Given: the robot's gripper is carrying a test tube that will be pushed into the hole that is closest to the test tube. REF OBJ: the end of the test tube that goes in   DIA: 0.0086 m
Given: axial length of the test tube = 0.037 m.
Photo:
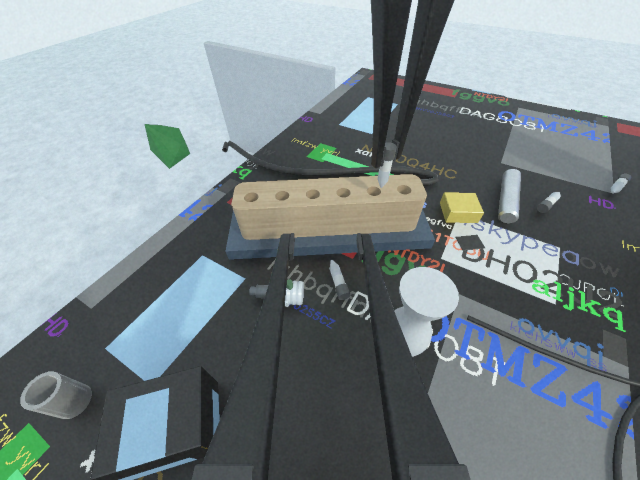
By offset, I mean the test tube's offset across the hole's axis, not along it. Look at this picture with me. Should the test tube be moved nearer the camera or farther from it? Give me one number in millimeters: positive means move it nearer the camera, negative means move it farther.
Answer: -5.2 mm

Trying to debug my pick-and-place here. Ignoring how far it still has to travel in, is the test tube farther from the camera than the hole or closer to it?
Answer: Closer

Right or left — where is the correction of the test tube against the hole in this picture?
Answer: Left

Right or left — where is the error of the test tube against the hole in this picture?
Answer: Right
